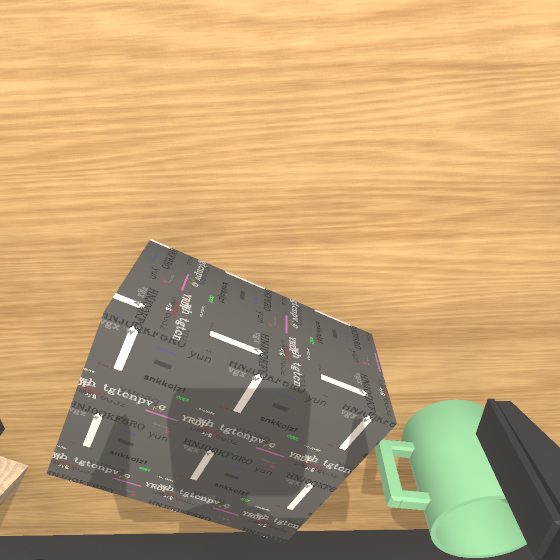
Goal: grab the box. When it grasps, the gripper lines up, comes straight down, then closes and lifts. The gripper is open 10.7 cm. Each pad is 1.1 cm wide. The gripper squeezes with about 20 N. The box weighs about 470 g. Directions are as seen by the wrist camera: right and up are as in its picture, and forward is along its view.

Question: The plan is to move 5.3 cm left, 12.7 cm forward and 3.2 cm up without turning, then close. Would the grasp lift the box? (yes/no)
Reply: no

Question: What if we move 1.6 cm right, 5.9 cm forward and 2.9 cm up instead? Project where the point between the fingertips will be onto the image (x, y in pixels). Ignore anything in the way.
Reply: (297, 280)

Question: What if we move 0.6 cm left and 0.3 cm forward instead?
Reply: (214, 409)
